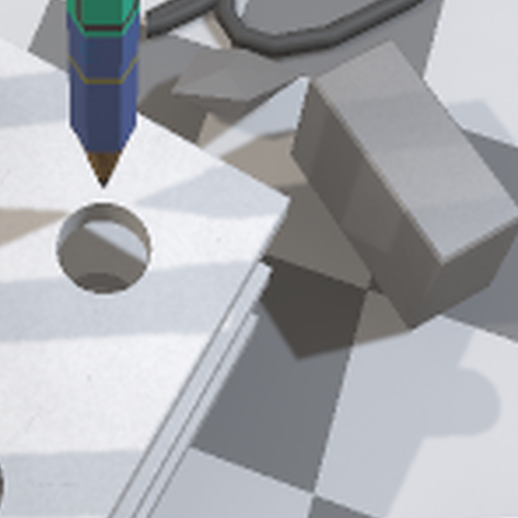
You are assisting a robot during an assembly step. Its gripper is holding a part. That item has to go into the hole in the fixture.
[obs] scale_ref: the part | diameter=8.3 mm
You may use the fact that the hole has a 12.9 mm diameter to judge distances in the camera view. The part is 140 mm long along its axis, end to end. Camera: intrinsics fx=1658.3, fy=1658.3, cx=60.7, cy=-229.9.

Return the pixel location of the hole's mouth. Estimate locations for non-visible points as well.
(103, 247)
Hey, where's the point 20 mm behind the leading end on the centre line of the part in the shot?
(103, 113)
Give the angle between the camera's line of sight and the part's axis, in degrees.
25.9
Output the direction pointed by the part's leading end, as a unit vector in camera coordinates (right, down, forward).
[0.02, 0.64, 0.77]
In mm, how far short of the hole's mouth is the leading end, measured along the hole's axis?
6.6 mm
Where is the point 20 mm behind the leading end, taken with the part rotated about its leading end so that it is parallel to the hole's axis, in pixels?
(108, 115)
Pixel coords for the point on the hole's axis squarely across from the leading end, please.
(105, 227)
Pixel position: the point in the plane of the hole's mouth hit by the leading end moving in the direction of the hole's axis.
(102, 206)
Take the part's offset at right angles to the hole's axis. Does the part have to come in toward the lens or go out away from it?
in
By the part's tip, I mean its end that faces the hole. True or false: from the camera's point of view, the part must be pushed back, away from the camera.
False
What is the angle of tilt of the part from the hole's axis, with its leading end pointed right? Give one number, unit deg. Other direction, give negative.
1.7
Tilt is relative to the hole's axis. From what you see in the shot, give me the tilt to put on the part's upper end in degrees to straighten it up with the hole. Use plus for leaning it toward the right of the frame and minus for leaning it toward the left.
1.7°
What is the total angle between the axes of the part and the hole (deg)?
1.9
